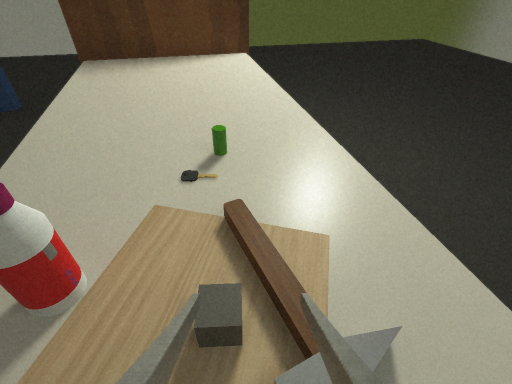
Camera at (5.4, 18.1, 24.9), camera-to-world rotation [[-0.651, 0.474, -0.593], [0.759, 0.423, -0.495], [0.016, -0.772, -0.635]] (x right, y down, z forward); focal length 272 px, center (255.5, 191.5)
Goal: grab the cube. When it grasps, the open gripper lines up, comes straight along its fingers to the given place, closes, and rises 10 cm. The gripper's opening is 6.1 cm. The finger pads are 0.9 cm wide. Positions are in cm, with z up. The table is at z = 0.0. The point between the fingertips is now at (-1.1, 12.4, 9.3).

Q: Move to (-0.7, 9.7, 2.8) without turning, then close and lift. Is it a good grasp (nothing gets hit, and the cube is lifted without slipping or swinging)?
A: Yes

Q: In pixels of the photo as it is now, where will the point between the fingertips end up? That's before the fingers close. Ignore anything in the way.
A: (221, 324)

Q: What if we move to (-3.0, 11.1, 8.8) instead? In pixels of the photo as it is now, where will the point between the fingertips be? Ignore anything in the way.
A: (253, 271)

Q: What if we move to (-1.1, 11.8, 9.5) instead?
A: (243, 291)

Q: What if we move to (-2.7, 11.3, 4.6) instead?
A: (253, 306)
